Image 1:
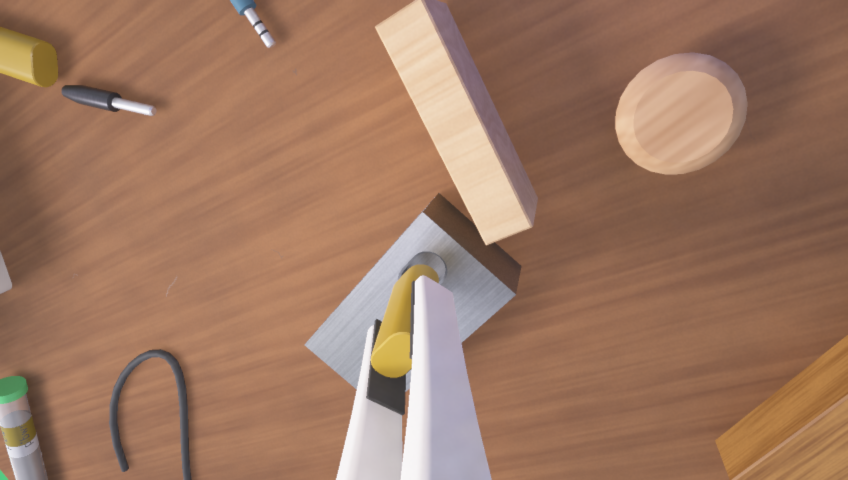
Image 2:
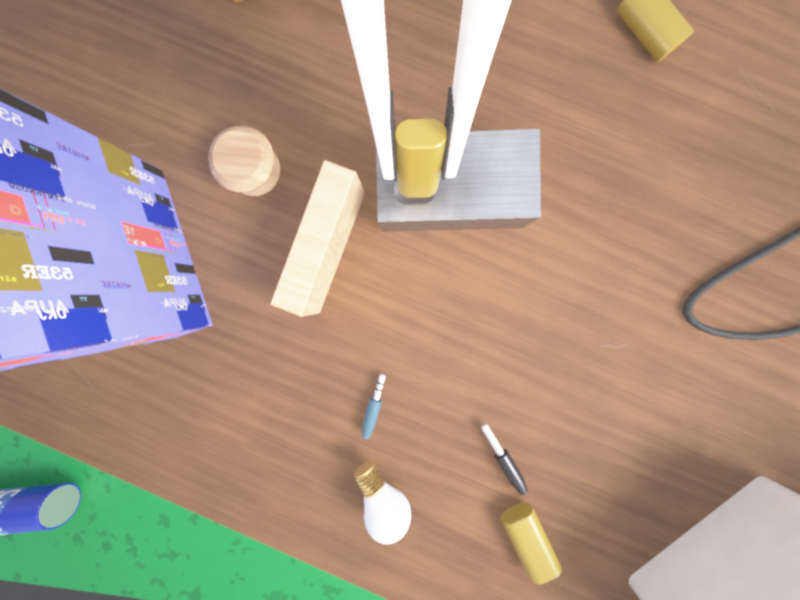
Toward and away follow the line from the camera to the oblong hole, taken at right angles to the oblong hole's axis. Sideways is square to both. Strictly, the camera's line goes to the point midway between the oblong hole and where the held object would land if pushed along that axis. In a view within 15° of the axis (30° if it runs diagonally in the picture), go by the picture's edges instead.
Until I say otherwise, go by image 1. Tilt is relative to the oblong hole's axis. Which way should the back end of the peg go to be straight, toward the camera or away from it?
Toward the camera, by 2°.
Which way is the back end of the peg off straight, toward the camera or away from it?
Away from the camera, by 2°.
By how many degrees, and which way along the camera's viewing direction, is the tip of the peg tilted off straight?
2° toward the camera
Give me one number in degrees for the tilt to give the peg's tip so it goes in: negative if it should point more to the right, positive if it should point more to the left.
-10°
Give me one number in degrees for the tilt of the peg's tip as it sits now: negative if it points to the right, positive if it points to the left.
+10°
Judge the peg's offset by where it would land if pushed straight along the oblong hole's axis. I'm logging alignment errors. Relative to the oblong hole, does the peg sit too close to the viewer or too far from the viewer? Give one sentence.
It sits too far from the viewer.
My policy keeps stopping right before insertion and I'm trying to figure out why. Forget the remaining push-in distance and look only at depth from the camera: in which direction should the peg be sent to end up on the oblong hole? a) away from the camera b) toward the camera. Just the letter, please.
b
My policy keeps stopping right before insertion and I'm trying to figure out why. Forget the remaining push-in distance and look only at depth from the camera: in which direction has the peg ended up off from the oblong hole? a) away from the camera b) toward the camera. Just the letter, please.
a
